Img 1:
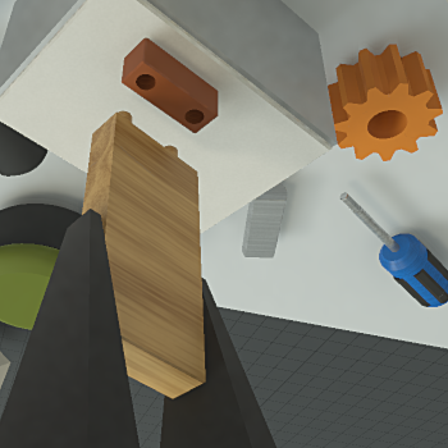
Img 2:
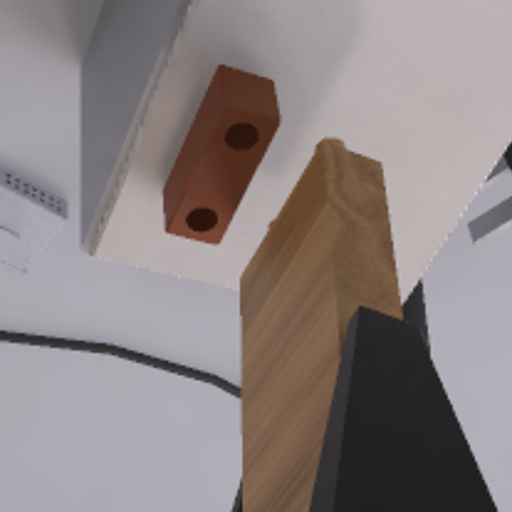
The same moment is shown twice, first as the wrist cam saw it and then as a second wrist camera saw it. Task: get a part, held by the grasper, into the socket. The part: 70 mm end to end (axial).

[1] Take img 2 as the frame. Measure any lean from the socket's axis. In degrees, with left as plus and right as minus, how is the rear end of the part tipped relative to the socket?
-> +5°

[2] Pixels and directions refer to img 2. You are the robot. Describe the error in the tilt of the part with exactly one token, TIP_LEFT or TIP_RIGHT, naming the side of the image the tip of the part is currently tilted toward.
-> TIP_RIGHT

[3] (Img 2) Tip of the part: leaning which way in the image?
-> Right

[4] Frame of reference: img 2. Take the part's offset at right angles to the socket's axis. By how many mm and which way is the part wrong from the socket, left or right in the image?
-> 12.1 mm right

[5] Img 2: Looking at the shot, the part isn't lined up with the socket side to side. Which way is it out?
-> Right

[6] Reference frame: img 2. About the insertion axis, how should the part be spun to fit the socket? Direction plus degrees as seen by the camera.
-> CCW 2°

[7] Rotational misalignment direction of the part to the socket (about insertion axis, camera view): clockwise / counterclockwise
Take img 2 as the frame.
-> clockwise

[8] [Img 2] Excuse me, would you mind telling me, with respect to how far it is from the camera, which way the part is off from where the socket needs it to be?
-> Too far from the camera

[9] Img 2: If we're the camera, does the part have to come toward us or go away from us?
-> toward us
